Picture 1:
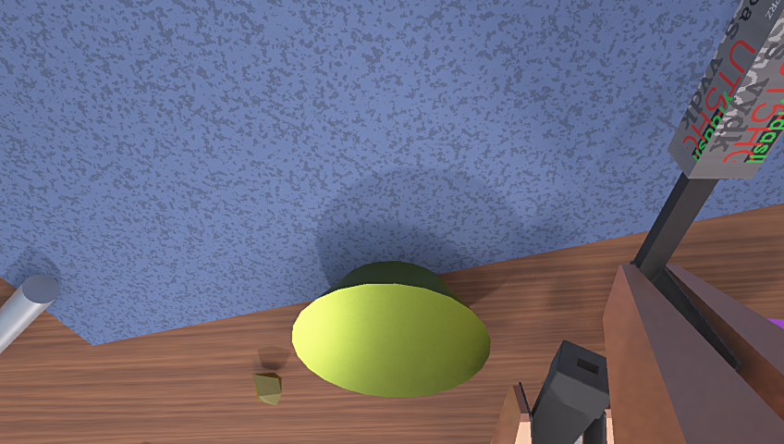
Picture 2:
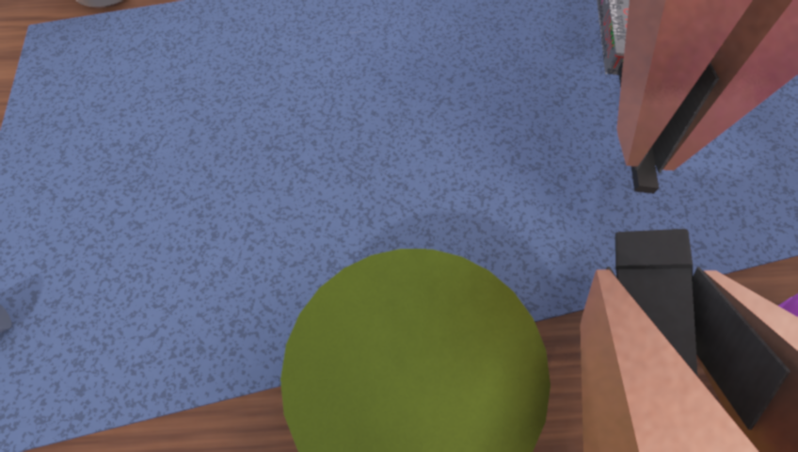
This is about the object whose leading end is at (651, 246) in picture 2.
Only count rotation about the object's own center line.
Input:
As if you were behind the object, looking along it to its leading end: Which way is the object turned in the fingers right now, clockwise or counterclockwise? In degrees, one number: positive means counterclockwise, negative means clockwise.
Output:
24
